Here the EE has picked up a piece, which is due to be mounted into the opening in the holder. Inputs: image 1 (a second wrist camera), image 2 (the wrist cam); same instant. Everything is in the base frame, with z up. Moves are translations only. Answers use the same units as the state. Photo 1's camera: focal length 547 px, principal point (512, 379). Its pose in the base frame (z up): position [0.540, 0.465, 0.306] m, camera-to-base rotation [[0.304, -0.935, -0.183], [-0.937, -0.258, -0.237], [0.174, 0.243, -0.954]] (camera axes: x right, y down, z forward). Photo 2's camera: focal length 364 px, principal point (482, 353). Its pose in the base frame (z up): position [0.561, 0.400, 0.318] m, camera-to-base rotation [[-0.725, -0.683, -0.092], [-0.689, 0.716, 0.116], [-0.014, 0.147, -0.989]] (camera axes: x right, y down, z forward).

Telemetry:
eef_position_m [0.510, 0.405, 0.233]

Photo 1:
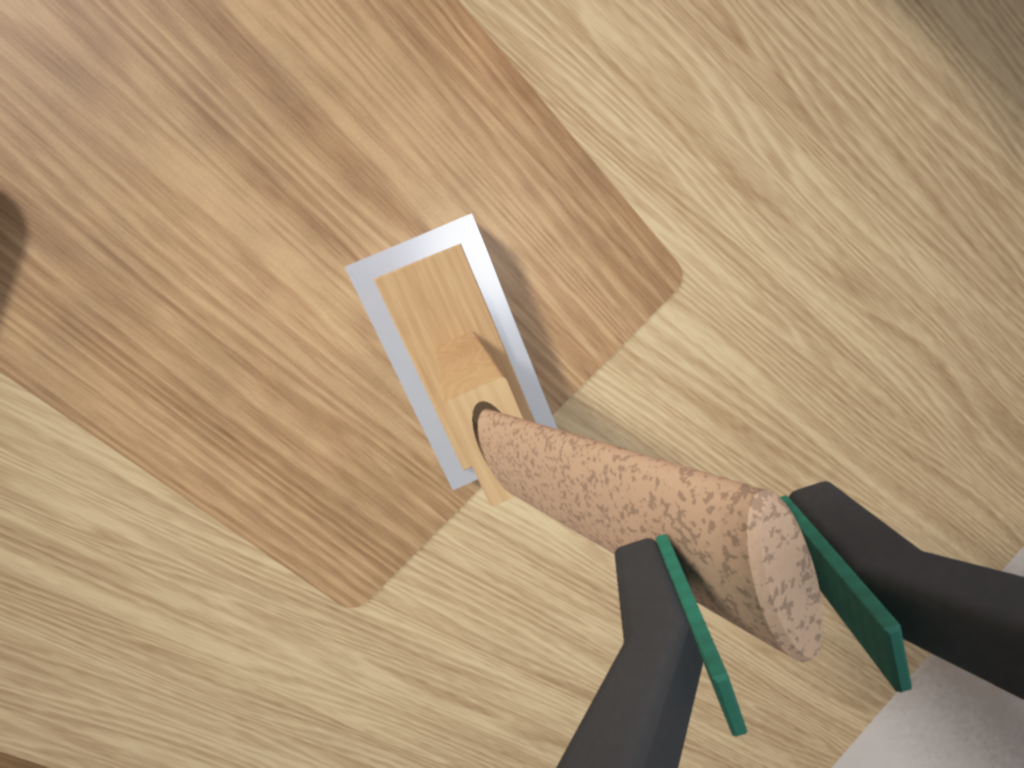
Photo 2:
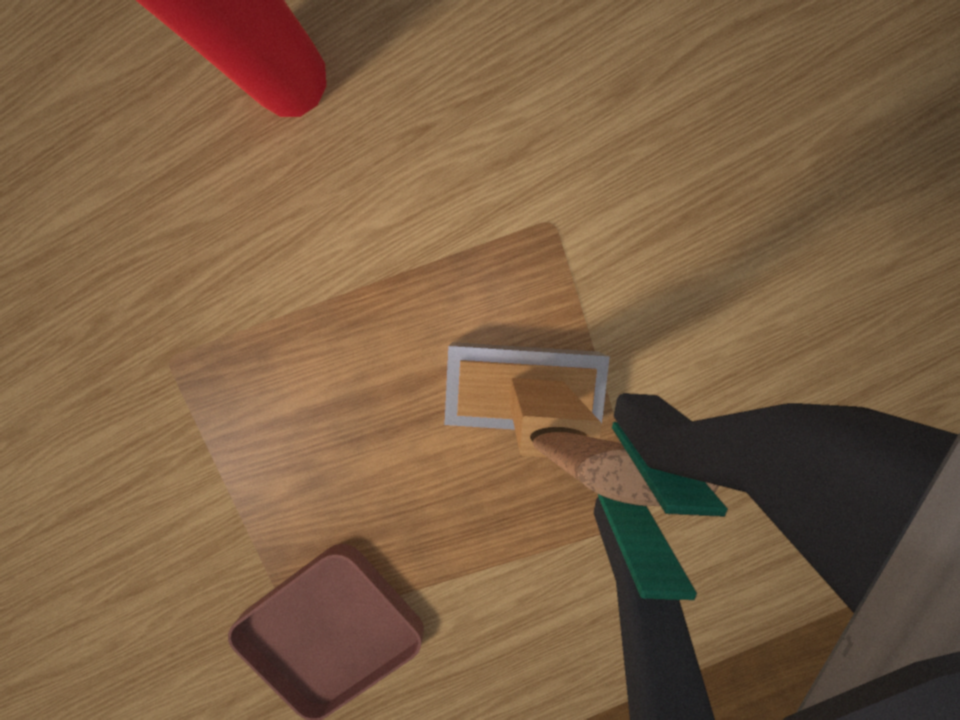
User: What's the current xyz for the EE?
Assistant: [0.510, 0.405, 0.233]
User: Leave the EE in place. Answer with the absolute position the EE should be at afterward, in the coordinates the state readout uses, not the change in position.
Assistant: [0.510, 0.405, 0.233]
